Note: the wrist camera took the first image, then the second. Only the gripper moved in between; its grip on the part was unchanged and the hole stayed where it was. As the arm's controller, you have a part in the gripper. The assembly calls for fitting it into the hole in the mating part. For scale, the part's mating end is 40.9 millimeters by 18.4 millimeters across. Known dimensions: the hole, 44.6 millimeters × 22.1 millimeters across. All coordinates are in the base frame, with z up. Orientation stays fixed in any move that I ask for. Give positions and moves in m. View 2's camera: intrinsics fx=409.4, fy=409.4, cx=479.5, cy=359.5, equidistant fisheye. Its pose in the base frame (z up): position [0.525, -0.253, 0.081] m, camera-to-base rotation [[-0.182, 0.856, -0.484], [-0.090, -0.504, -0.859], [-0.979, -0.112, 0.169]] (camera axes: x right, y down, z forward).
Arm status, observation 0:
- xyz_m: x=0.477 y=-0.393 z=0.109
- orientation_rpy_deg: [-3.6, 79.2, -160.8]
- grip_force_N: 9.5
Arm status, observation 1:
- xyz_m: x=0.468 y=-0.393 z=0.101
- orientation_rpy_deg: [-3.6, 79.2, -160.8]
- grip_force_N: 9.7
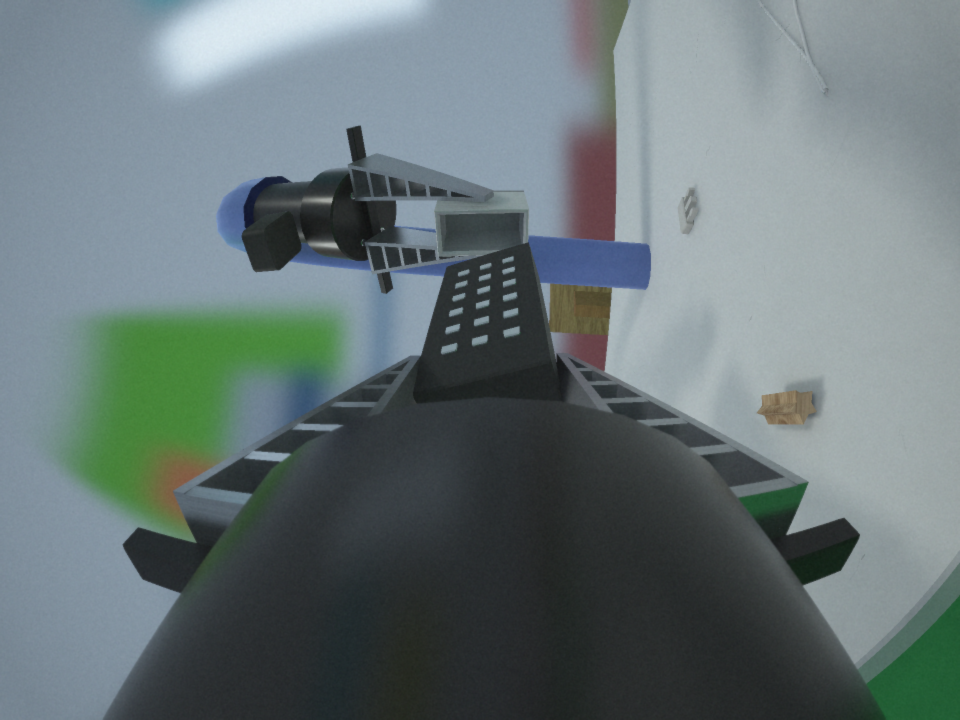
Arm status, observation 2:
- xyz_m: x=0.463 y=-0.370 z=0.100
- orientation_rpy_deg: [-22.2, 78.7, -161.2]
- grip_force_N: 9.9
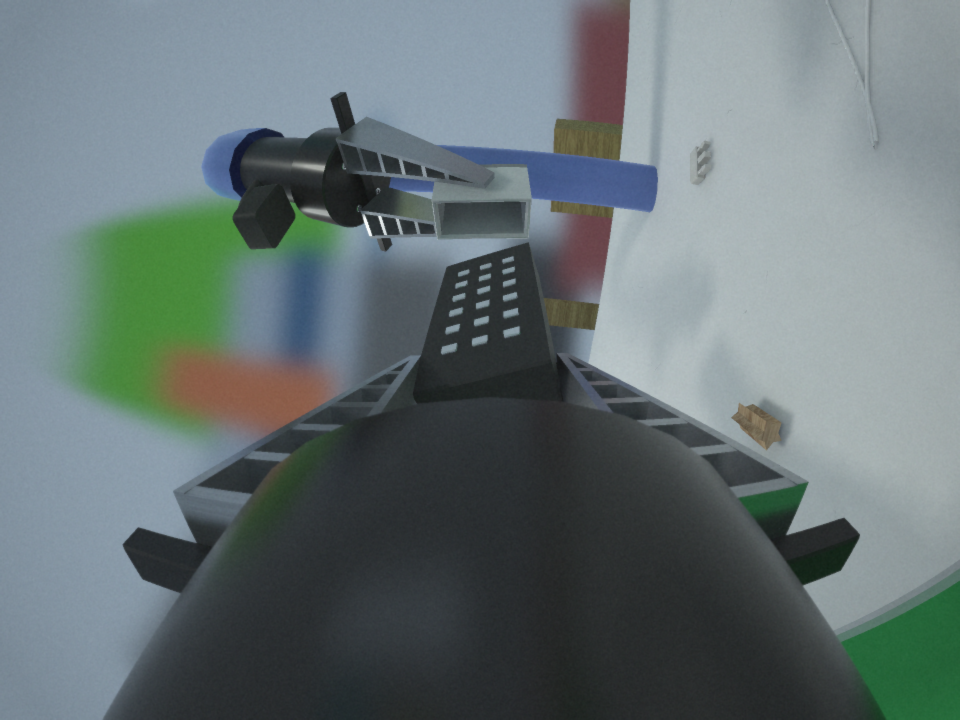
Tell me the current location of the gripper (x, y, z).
x=0.463 y=-0.370 z=0.100

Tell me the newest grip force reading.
9.9 N
